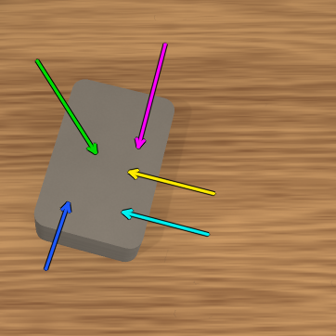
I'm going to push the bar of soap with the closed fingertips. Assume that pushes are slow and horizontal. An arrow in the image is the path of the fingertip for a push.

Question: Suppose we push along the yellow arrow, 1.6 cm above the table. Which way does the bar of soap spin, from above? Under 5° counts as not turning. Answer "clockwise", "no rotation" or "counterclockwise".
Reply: no rotation
